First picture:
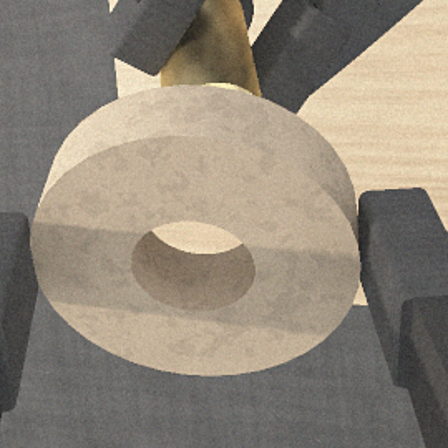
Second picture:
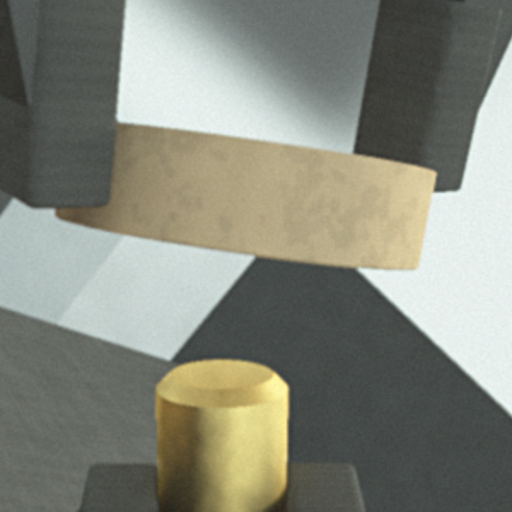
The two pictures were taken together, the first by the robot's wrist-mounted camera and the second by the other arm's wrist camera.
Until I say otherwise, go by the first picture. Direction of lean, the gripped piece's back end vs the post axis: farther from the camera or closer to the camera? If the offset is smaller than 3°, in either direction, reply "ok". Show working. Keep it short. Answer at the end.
Leading end at (200, 211)
10 mm back along its center line: (194, 254)
If it were straight, that would be at (205, 254)
The difference has a component of 1.1 px closer to the camera
At about 4.57 px/mm, that's 1.1 / 4.57 = 0.2 mm
Its back end leans asin(0.2 / 10) = 1° that way, so its leading end points farther from the camera
So: ok
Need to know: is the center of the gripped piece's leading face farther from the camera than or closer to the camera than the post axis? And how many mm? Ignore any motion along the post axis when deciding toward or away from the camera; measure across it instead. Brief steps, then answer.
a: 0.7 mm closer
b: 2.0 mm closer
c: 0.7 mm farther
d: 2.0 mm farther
The first picture: leading end at (200, 211), post at (216, 132)
The second picture: leading end at (237, 241), post at (221, 374)
Let g be the gap along the axis, d the offset away from the first picture's camera, and s the offset to the right in the first picture
s ≈ -4.4 mm
In the first picture it looks 12.6 mm out along the axis: 0.61 g + 0.79 d + 0.02 s = 12.6
In the second picture it looks 18.7 mm out along the axis: 0.96 g + 0.21 d - 0.18 s = 18.7
Solving: g = 18.2 mm, d = 2.0 mm
So: d
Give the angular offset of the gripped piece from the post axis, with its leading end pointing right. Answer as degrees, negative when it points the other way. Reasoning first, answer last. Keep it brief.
Leading end at (200, 211)
10 mm back along its center line: (194, 254)
If it were straight, that would be at (205, 254)
The difference has a component of 10.3 px left
At about 6.39 px/mm, that's 10.3 / 6.39 = 1.6 mm
Its back end leans asin(1.6 / 10) = 9° that way, so its leading end points right
So: 9
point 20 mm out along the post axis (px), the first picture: (226, 206)
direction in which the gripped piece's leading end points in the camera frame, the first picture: [0.10, -0.58, 0.81]
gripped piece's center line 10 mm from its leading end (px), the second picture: (247, 169)
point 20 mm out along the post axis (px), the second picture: (221, 232)
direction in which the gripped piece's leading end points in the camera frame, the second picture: [-0.14, 0.97, 0.19]
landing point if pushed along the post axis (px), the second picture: (236, 365)
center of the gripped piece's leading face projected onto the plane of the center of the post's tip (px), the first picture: (192, 143)
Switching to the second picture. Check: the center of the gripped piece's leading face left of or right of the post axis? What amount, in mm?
right, 2.1 mm
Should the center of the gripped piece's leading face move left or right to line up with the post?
left
